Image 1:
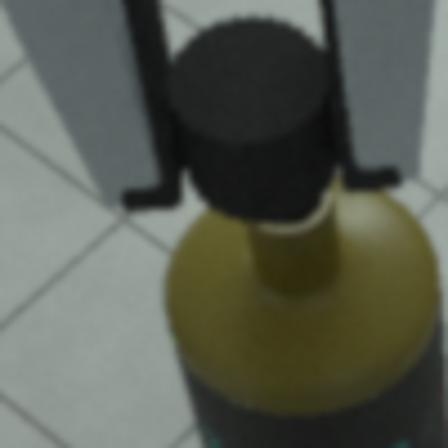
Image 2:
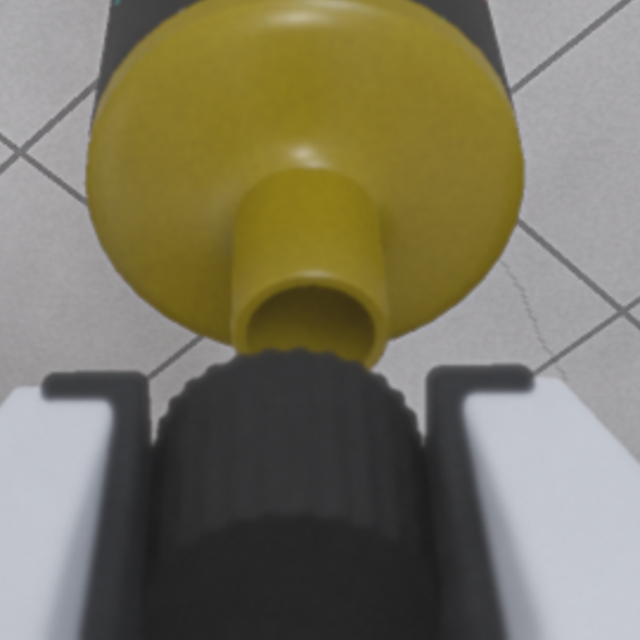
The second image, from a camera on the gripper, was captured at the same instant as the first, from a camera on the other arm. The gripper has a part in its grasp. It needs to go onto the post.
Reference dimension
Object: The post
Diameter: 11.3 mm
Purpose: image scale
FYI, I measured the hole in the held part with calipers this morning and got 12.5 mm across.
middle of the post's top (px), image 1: (286, 195)
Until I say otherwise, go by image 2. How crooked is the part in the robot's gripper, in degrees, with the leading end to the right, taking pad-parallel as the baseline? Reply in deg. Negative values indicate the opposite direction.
0
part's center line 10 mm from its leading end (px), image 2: (290, 569)
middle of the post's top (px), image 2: (310, 335)
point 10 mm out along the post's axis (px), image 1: (276, 140)
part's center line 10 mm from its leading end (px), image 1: (252, 102)
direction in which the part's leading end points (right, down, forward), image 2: [0.00, -0.49, 0.87]
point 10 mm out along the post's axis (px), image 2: (314, 437)
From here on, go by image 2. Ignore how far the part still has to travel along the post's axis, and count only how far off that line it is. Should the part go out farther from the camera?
No
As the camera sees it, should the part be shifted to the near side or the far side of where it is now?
the near side
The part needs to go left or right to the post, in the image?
Right
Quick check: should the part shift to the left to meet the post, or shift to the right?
It should shift to the right.
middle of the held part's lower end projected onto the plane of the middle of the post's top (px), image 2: (286, 357)
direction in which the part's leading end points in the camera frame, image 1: [0.02, 0.43, 0.90]
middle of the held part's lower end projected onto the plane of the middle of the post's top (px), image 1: (272, 210)
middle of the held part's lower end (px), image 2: (288, 450)
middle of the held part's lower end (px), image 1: (263, 160)
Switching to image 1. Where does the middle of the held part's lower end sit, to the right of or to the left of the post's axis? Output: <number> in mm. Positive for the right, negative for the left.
-1.9
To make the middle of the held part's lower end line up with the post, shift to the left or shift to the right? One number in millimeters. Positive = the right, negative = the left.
+1.9
